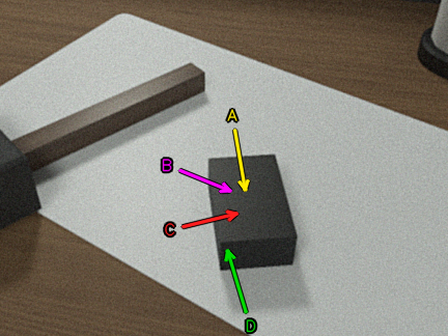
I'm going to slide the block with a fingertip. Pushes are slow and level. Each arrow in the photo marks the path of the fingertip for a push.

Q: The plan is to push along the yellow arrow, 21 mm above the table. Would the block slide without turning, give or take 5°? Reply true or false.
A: true
